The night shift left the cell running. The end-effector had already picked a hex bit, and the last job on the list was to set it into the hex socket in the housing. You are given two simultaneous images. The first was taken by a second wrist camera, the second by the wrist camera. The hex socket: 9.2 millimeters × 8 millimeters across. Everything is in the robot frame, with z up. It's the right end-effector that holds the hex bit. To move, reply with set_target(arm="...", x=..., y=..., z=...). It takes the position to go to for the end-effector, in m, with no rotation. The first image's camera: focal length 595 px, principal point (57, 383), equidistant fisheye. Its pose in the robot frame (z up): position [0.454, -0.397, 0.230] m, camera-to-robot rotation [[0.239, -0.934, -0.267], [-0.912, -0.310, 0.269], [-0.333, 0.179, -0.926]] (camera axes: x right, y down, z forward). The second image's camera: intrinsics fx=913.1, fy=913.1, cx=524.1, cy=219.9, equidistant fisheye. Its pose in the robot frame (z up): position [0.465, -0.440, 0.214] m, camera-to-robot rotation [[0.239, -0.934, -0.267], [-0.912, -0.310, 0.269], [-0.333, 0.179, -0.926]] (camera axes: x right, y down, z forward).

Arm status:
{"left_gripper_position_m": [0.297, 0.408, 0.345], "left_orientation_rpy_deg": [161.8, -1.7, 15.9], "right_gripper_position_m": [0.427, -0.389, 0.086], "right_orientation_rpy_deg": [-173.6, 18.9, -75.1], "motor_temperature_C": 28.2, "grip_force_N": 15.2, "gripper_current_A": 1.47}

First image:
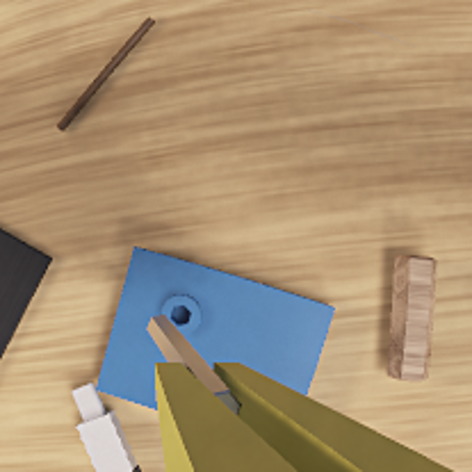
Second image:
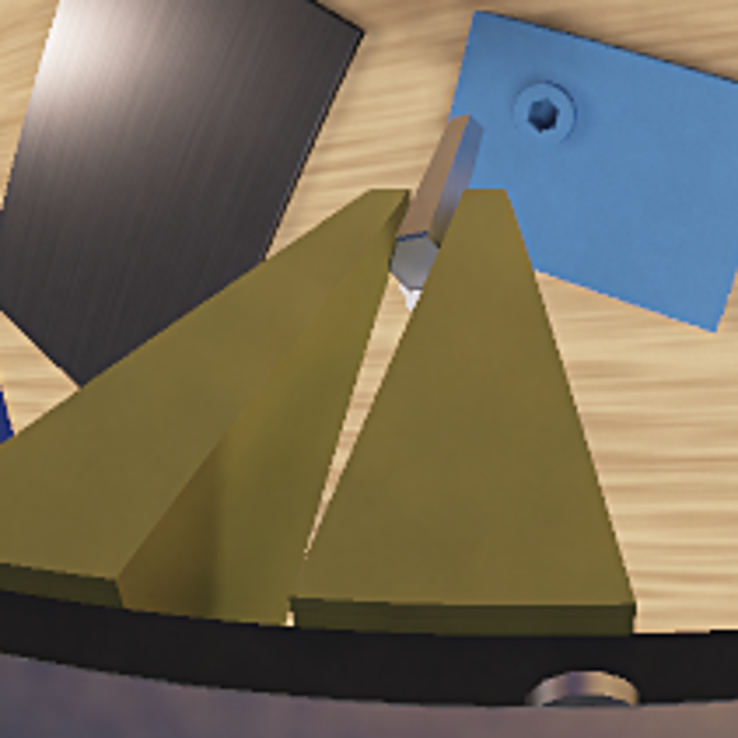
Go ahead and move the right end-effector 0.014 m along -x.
set_target(arm="right", x=0.413, y=-0.389, z=0.086)
